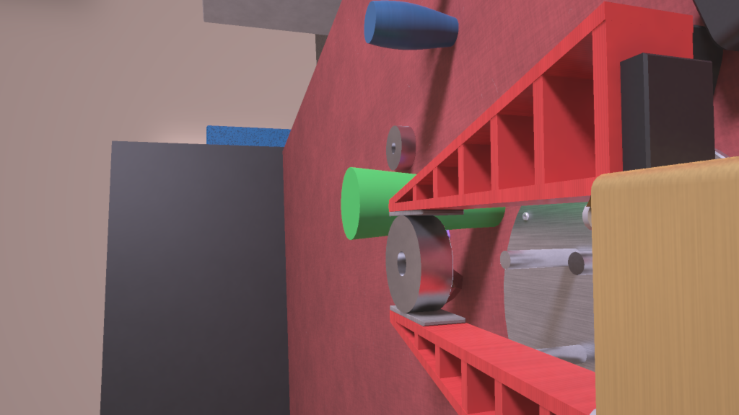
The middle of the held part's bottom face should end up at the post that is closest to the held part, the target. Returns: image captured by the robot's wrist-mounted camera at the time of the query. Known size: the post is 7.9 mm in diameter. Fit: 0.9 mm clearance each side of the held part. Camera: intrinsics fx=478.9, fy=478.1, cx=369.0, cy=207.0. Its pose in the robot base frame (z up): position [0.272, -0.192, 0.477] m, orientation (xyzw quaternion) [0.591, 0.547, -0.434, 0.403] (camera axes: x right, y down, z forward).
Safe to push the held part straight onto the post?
Yes. It's lined up and straight, so guide it straight on.

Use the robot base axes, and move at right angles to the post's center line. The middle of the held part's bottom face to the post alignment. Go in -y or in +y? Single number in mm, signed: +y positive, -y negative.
0.2

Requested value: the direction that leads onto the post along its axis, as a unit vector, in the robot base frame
[0.00, 0.00, -1.00]

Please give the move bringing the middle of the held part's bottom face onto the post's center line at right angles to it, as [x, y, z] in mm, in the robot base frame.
[0.1, 0.2, 0.0]

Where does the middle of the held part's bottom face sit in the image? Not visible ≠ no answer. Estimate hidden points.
(431, 262)

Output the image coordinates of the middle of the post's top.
(505, 259)

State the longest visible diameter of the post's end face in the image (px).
19 px

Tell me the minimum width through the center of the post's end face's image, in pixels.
10 px

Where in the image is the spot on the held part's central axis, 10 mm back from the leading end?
(408, 263)

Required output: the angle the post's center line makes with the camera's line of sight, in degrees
57 degrees

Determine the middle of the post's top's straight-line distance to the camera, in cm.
21.4 cm

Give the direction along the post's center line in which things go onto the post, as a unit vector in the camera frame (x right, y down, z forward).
[0.95, 0.00, 0.30]

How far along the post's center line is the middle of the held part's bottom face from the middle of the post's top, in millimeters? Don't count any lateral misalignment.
34.3 mm

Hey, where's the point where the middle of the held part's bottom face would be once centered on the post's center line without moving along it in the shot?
(431, 262)

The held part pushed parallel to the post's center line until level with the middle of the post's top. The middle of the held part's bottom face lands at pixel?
(504, 259)

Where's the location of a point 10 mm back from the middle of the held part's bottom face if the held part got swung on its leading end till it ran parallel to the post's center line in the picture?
(408, 263)
